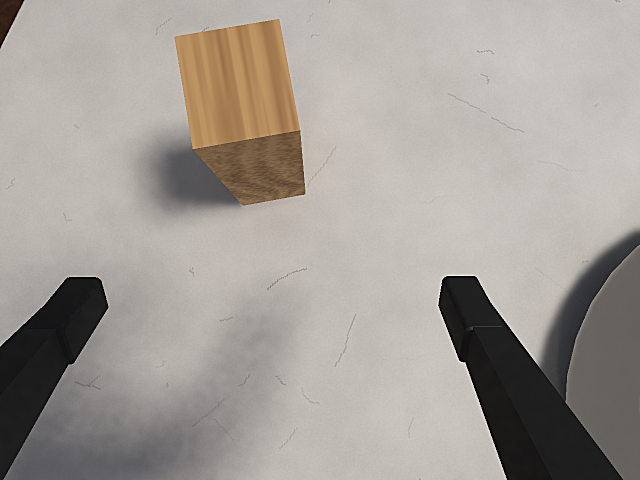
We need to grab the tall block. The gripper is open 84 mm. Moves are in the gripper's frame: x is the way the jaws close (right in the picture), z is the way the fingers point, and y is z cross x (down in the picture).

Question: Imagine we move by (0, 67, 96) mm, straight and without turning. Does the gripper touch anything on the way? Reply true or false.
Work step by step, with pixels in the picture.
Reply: Path of the gripper's tip: (273, 292) to (293, 288)
Height above the table: 133 mm to 16 mm
Nothing is in the way.
Answer: false

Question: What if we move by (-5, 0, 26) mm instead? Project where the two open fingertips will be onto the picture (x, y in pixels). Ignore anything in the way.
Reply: (121, 242) and (402, 241)

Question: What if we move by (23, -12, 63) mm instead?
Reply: (231, 159) and (465, 160)

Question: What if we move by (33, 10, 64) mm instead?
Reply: (262, 214) and (481, 214)

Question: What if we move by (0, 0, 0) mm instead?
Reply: (105, 292) and (439, 290)
